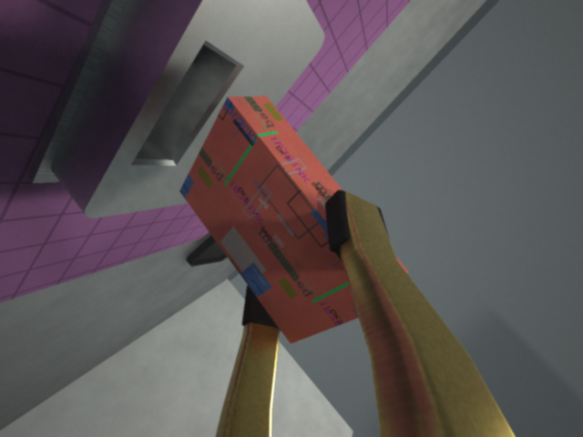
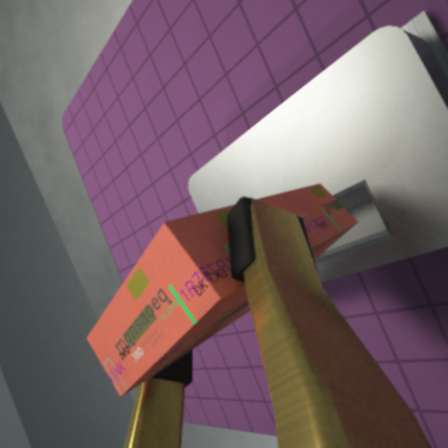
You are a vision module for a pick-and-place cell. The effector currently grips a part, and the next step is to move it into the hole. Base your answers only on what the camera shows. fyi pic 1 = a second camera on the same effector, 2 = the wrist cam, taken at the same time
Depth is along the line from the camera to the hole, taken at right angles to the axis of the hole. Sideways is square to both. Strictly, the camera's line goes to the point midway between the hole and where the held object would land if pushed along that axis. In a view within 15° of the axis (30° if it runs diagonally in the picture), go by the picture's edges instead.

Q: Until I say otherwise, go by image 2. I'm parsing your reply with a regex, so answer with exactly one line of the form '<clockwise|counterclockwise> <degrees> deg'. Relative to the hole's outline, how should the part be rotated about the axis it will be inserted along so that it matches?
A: clockwise 18 deg
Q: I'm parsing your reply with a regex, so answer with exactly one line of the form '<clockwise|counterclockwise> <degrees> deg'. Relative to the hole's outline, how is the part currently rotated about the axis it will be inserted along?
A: counterclockwise 18 deg
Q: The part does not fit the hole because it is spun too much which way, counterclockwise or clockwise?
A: counterclockwise
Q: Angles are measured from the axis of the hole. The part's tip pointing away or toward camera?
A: away
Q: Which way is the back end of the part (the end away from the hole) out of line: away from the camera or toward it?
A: Toward it
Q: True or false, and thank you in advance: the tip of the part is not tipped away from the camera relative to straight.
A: False
